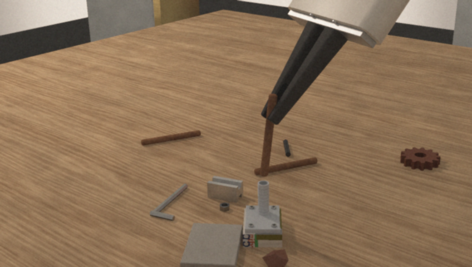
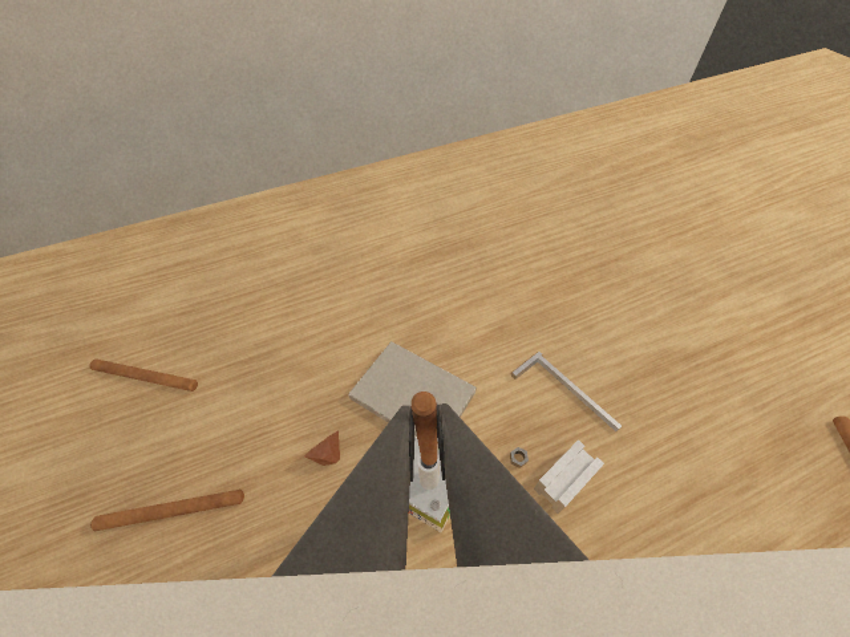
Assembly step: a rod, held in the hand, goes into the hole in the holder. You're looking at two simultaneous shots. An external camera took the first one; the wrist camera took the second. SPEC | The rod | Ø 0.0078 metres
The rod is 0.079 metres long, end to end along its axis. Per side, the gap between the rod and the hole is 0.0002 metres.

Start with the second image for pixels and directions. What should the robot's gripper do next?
Swing the rod's upper end 7° away from the camera, pivoting on its bottom. Shift the rod 0.8 mm away from the camera. Then push it straight in.
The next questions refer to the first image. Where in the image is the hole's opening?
[263, 182]
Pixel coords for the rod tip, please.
[263, 175]
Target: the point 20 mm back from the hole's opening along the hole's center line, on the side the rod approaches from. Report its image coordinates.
[263, 163]
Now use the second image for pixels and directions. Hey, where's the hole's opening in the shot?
[428, 460]
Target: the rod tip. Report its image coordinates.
[429, 457]
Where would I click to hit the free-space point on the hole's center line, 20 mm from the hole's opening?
[427, 445]
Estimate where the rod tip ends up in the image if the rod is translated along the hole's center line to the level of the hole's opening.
[429, 462]
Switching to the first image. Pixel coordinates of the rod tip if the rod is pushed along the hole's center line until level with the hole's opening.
[263, 182]
